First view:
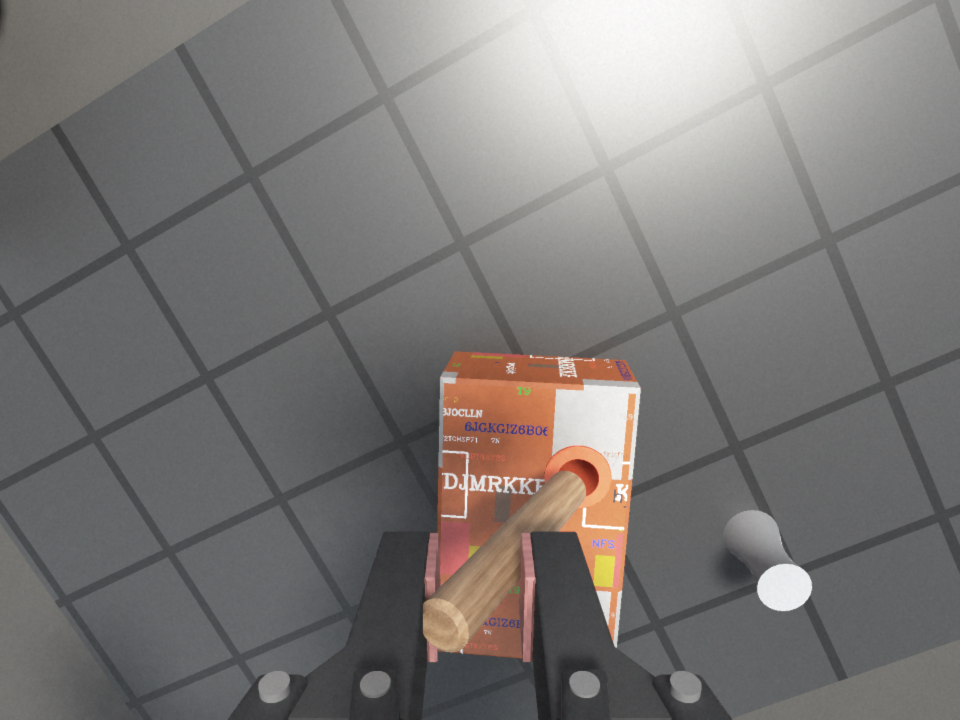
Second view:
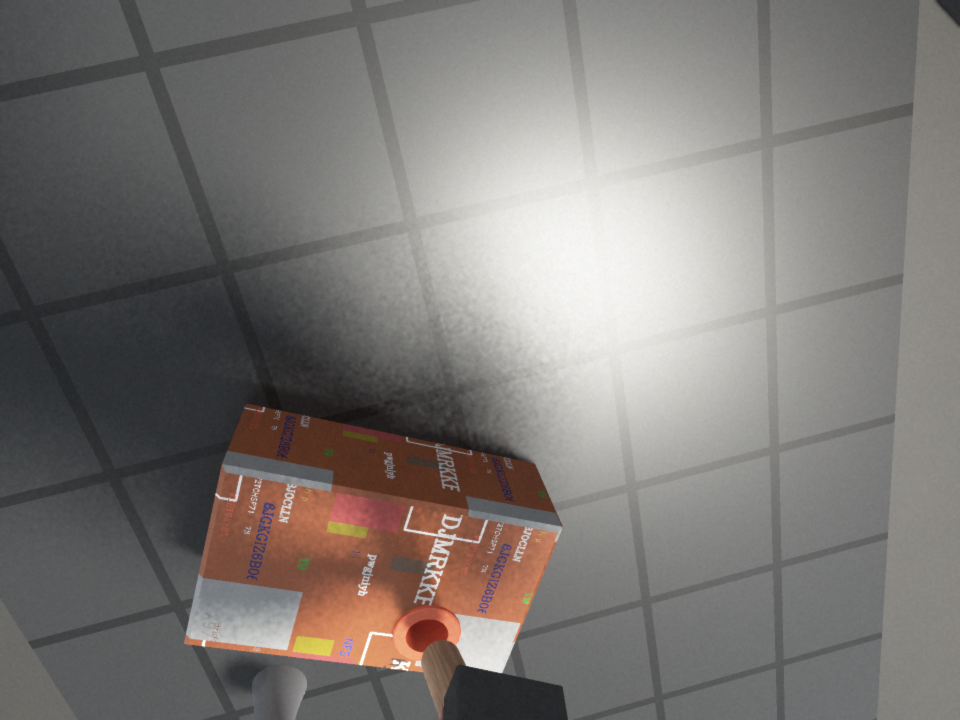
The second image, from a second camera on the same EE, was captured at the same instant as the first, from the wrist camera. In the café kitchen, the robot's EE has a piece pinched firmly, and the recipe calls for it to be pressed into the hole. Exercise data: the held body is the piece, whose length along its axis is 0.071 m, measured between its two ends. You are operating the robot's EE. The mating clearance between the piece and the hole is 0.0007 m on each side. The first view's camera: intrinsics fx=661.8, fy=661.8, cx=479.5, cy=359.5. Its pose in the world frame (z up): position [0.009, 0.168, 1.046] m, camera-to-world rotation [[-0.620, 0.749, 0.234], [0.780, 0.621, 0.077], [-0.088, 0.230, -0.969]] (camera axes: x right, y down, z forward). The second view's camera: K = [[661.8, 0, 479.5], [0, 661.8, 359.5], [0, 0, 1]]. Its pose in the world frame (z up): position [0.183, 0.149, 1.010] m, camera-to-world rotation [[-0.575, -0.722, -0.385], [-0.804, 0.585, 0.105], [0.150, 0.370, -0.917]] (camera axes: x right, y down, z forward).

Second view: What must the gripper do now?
Swing the piece's back end 7° to the left and 20° away from the viewer, pivoting on its tip. Shift the piece 3 mm to the left and 2 mm away from the viewer. Then push it straight in.
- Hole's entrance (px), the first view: (578, 478)
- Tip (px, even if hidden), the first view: (568, 487)
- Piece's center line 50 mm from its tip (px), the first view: (489, 575)
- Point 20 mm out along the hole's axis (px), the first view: (582, 509)
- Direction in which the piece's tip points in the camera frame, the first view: [0.45, -0.20, 0.87]
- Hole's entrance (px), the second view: (427, 636)
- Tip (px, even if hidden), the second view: (439, 657)
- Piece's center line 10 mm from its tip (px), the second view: (447, 675)
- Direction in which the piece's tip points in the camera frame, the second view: [-0.25, -0.01, 0.97]
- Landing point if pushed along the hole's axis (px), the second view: (436, 628)
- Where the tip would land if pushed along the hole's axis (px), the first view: (567, 472)
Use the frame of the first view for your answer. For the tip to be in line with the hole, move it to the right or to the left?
Right
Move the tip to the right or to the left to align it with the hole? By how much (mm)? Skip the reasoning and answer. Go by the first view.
Right, 3 mm
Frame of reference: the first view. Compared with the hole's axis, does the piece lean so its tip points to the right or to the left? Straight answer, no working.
Right
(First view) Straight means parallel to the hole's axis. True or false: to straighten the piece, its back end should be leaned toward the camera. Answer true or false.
false
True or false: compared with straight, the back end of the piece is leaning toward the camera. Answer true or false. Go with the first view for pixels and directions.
true
